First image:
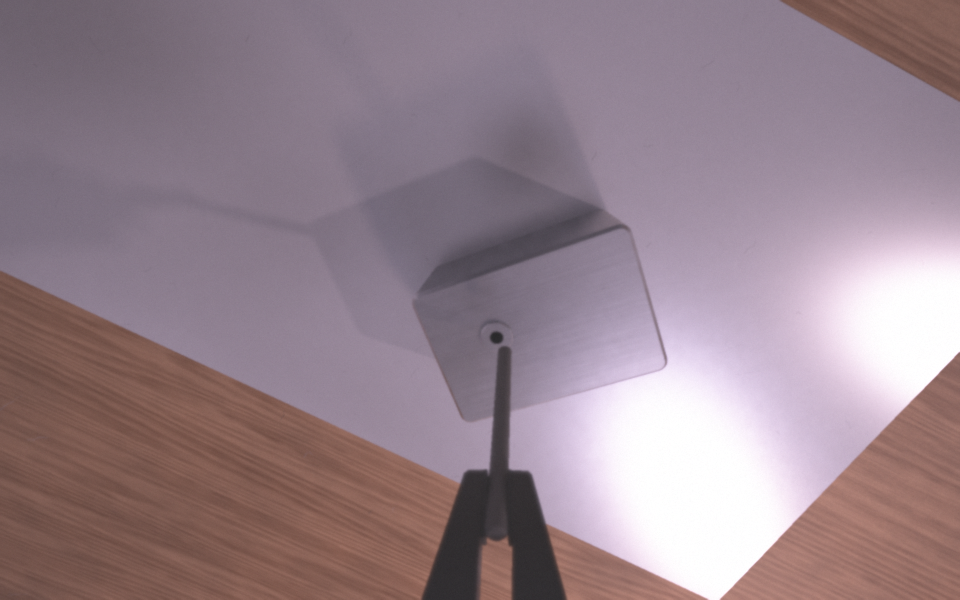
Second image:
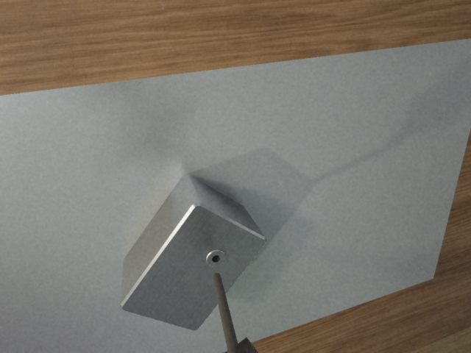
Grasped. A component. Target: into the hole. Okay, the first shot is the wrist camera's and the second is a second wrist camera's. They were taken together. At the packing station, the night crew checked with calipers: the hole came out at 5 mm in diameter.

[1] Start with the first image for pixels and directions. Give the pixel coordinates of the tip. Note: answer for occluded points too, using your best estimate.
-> [504, 350]
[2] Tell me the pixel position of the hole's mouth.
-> [496, 337]
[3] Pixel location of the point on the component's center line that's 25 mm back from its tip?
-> [502, 402]
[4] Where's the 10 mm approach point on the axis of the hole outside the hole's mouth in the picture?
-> [494, 349]
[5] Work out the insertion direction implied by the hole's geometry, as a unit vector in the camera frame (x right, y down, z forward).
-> [0.09, -0.31, 0.95]
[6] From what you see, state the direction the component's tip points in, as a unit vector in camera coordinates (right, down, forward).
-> [0.08, -0.47, 0.88]
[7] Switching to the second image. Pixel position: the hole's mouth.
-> [216, 258]
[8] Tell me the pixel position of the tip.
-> [216, 275]
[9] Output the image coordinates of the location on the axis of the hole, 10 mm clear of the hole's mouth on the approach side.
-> [220, 270]
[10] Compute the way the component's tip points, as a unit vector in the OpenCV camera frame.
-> [-0.19, -0.26, 0.95]
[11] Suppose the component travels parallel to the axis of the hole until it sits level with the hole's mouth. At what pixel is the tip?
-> [211, 262]
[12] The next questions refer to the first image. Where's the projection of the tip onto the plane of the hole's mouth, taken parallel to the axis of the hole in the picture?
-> [506, 336]
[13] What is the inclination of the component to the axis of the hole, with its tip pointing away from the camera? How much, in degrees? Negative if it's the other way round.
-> -10
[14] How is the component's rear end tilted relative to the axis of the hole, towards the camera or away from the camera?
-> Away
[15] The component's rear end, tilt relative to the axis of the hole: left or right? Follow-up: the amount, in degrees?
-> 2 degrees right
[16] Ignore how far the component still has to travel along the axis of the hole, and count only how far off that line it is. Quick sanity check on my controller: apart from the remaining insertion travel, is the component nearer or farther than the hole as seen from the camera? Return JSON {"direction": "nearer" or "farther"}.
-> {"direction": "nearer"}
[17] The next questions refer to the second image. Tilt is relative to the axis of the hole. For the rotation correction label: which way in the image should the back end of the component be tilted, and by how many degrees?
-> Right, 4°
